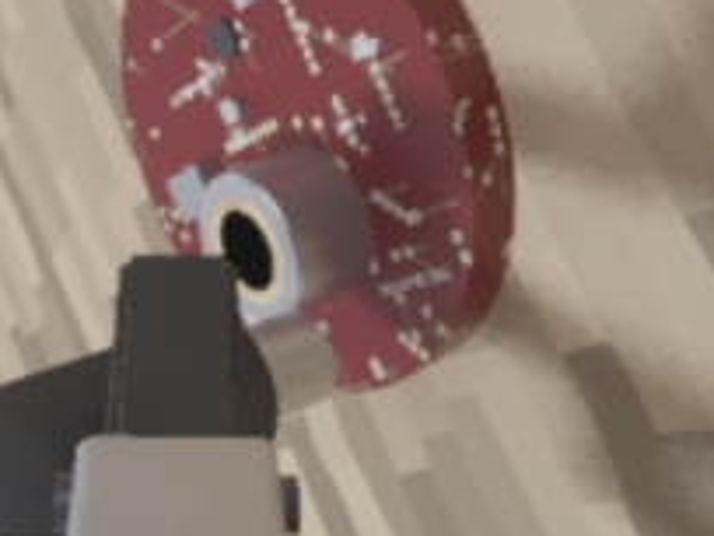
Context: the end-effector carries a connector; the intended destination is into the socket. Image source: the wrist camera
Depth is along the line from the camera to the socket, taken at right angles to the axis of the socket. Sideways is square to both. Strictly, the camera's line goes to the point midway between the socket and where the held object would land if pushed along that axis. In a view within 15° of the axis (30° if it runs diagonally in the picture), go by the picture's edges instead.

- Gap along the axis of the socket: 8.3 mm
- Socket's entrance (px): (246,250)
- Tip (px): (314,352)
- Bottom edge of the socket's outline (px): (265,291)
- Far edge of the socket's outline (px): (226,262)
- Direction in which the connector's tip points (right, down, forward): [0.83, -0.21, 0.52]
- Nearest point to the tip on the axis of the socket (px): (204,269)
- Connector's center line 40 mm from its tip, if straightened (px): (62,479)

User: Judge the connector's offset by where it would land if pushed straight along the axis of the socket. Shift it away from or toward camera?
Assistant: Away

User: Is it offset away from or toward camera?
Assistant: Toward
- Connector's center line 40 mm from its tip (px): (55,451)
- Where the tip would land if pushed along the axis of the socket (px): (358,329)

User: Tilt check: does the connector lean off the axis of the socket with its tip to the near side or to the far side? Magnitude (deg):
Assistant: Far side, 2 degrees
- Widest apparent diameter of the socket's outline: 88 px
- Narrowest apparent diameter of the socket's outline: 48 px
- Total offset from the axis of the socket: 24.3 mm
